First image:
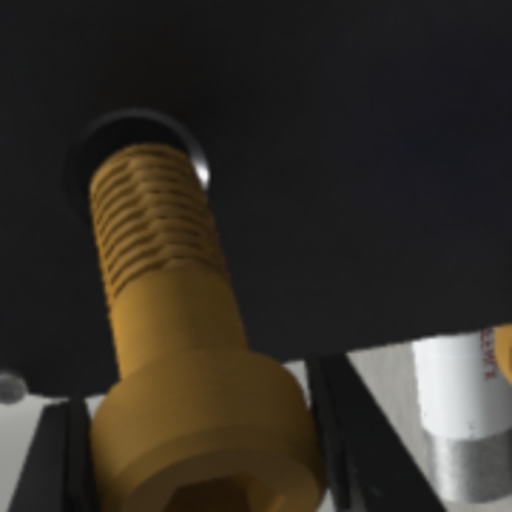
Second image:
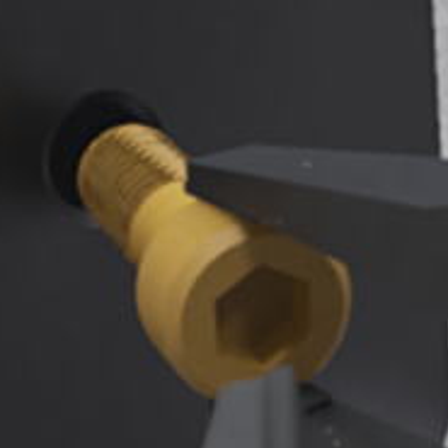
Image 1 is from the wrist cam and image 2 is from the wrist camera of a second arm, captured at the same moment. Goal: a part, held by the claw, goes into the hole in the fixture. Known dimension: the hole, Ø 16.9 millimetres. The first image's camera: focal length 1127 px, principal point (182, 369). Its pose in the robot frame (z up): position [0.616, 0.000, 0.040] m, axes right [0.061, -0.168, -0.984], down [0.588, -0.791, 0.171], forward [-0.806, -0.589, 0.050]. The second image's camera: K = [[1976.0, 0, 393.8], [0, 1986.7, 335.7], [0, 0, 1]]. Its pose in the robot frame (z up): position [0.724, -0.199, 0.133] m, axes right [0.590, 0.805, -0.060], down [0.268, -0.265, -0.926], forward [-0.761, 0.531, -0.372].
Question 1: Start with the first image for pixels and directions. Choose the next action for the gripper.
Swing the part's back end 5 degrees left and 12 degrees toward the camera, pivoting on its tip. Shift the part 1.4 mm left and 0.9 mm away from the camera. Then push it straight in.
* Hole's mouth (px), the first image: (134, 177)
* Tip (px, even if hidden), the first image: (145, 187)
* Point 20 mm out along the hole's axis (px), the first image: (139, 247)
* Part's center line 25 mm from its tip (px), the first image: (173, 312)
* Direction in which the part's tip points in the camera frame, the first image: [-0.16, -0.73, 0.67]
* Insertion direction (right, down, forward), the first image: [-0.06, -0.59, 0.81]
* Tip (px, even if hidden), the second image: (128, 175)
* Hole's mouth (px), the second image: (105, 159)
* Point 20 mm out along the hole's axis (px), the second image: (174, 188)
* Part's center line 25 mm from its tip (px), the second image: (183, 233)
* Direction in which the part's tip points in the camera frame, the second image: [-0.41, -0.38, 0.83]
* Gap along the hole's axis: 5.2 mm
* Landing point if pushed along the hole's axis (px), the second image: (111, 168)
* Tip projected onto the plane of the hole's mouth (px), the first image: (144, 170)
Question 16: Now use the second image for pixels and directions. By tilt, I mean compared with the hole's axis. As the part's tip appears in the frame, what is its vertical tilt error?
Tip tilted up
